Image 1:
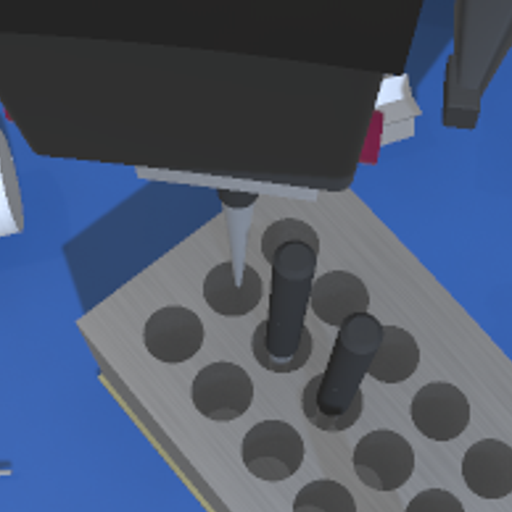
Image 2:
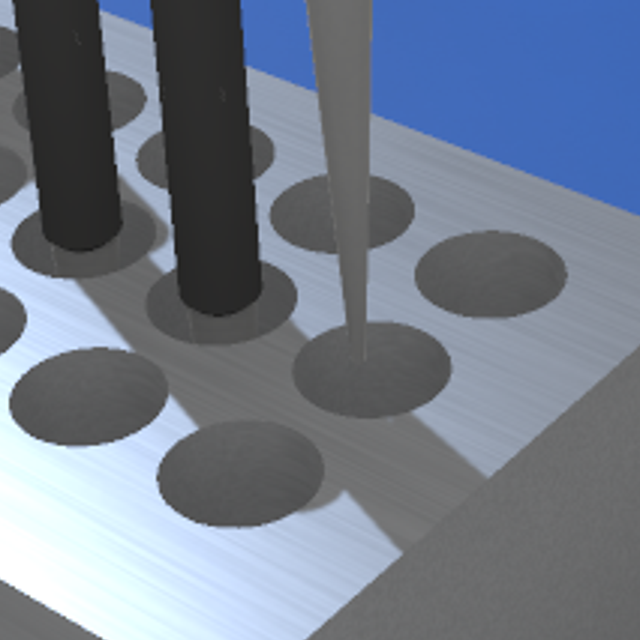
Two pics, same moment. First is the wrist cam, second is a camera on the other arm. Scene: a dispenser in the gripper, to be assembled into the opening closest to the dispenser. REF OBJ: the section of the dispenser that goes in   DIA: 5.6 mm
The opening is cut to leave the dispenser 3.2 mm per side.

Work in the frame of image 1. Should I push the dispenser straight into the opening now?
Yes. It's lined up and straight, so guide it straight in.
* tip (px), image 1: x=238, y=284
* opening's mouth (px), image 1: x=232, y=288
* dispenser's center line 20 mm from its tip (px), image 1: x=238, y=243
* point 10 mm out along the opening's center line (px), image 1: x=232, y=269
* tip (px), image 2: x=358, y=359
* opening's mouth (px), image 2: x=371, y=368
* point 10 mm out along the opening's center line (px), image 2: x=366, y=259
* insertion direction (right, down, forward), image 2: [0.06, 0.85, 0.52]
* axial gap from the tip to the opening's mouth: 1.3 mm
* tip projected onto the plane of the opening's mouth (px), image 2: x=359, y=373
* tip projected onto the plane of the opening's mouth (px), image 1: x=238, y=286
